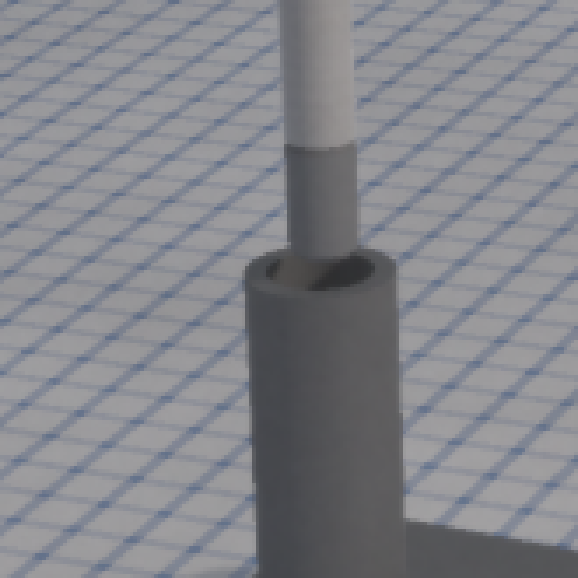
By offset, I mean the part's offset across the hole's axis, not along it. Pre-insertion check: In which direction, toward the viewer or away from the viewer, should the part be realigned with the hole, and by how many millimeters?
Away from the viewer, 3.0 mm

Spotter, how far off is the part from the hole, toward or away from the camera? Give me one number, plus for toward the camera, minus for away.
+3.0 mm
